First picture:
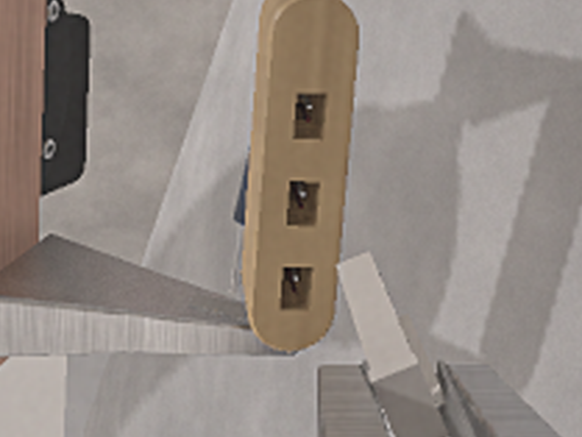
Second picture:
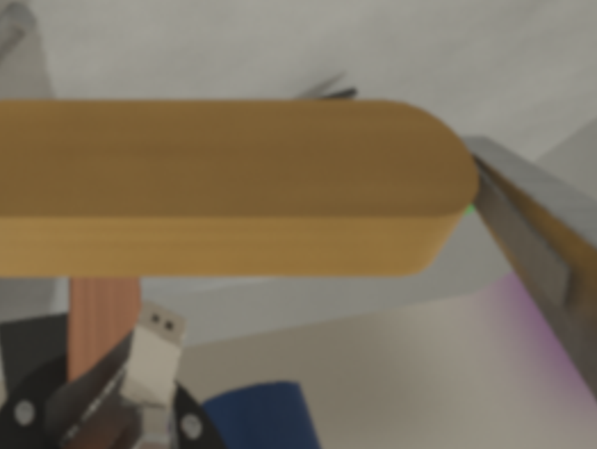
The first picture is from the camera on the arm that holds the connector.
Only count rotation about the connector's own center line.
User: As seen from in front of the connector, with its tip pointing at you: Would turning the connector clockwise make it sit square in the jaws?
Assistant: no
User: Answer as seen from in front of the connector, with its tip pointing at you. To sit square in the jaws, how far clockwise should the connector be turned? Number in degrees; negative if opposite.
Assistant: -23.5
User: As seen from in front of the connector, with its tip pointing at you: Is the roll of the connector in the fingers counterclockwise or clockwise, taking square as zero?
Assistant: clockwise
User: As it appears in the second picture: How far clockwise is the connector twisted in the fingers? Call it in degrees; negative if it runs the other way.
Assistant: +23.5
